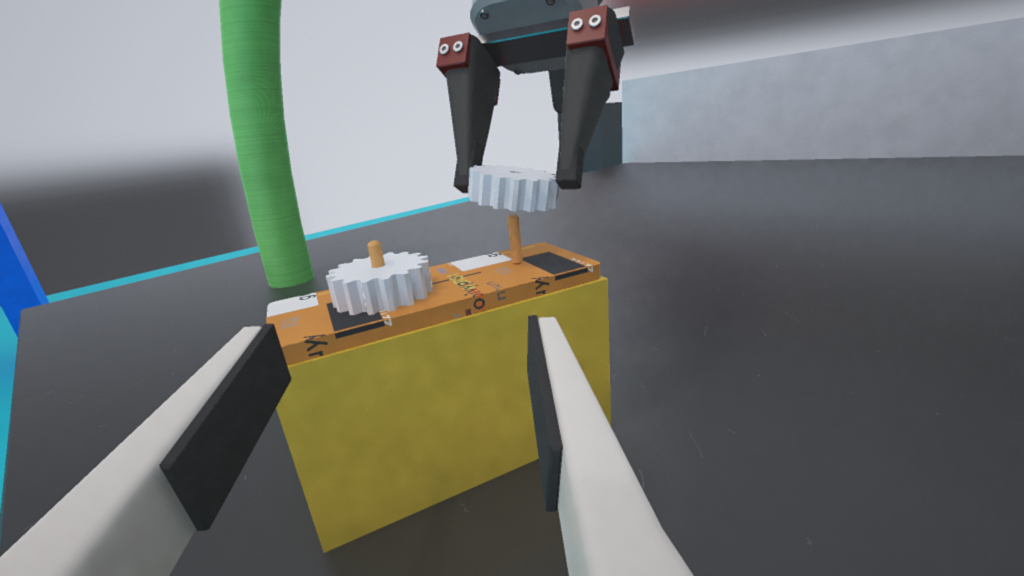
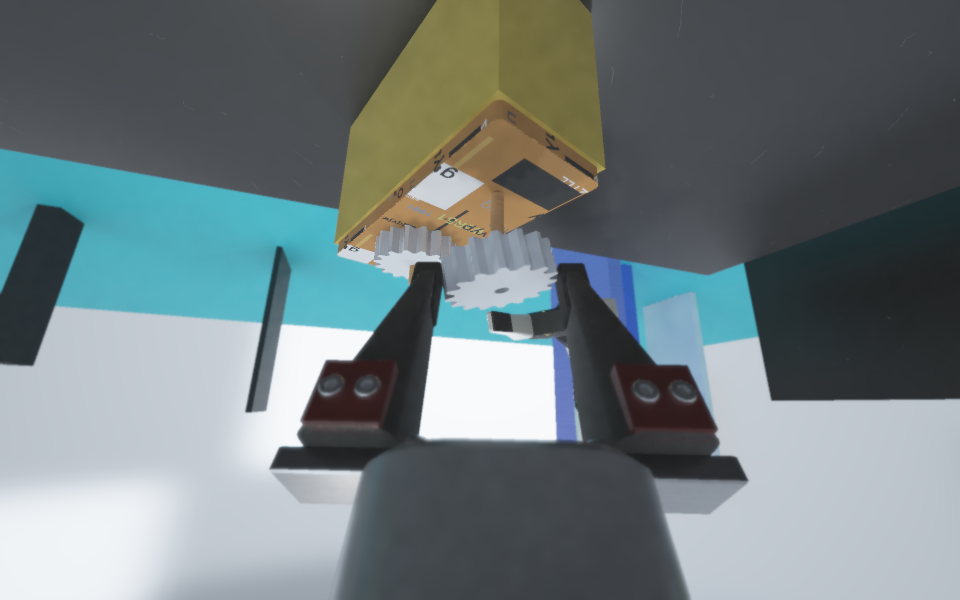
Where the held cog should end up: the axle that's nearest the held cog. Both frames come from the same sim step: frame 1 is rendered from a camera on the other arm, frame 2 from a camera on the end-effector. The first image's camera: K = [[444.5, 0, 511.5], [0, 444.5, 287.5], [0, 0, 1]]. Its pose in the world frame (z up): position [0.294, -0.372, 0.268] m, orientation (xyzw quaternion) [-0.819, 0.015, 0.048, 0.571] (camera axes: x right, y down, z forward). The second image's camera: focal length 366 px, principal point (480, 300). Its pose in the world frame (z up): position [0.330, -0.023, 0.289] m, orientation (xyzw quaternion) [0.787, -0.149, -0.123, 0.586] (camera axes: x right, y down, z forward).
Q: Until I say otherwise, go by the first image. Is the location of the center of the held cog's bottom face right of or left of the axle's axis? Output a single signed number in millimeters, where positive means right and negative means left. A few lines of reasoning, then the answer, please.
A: Leading end at (512, 201), axle at (512, 214)
Gap along the axis ≈ 6.3 mm
Pushed straight on, it lands at (513, 213)
Its miss has a component of 1.2 px right
Scale that way ≈ 2.0 px/mm
Offset = 1.2 / 2.0 = 0.6 mm
Answer: 0.6
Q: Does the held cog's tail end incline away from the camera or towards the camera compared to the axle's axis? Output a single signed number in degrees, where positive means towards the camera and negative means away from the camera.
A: 3
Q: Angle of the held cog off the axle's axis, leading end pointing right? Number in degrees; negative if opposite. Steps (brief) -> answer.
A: Leading end at (512, 201)
10 mm back along its center line: (514, 180)
If it were straight, that would be at (510, 180)
The difference has a component of 3.9 px right
At about 2.04 px/mm, that's 3.9 / 2.04 = 1.9 mm
Its tail end leans asin(1.9 / 10) = 11° that way, so its leading end points left
Answer: -11
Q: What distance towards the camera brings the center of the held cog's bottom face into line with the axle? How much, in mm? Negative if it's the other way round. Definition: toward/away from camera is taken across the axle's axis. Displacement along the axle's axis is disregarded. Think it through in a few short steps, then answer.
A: The first image: leading end at (512, 201), axle at (512, 214)
The second image: leading end at (495, 257), axle at (497, 246)
Let g be the gap along the axis, d the offset away from the first image's camera, and s the offset to the right in the first image
s ≈ 0.6 mm
In the first image it looks 6.8 mm out along the axis: 0.98 g + 0.19 d = 6.8
In the second image it looks 4.3 mm out along the axis: 0.91 g - 0.39 d - 0.16 s = 4.3
Solving: g = 6.3 mm, d = 3.4 mm
Answer: 3.4
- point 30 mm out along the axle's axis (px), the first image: (506, 152)
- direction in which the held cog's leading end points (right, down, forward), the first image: [-0.10, 0.92, 0.39]
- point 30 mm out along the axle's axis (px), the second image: (496, 317)
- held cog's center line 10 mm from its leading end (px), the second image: (499, 280)
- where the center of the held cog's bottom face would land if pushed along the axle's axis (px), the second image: (495, 243)
